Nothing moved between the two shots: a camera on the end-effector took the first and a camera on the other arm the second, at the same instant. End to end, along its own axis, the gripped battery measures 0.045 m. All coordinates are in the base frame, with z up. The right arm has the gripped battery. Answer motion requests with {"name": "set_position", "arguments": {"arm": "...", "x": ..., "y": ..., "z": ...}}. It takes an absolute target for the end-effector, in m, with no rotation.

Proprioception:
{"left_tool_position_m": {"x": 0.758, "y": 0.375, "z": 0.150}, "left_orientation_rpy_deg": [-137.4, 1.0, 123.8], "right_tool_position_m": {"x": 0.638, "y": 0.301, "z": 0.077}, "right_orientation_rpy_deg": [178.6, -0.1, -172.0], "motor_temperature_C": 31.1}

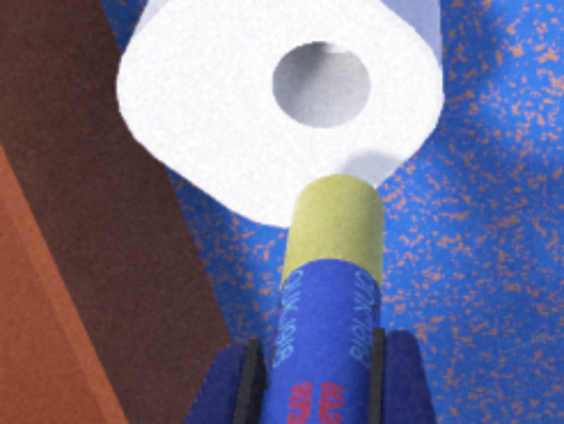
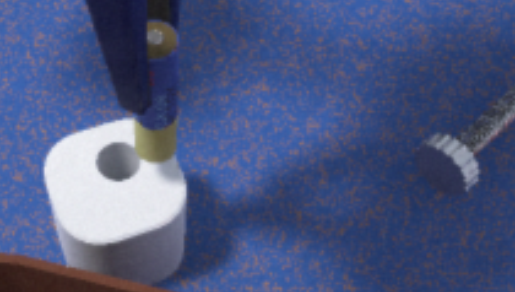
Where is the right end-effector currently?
{"x": 0.638, "y": 0.301, "z": 0.077}
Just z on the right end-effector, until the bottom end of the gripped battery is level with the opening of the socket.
{"name": "set_position", "arguments": {"arm": "right", "x": 0.638, "y": 0.301, "z": 0.065}}
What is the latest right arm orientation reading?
[178.6, -0.1, -172.0]
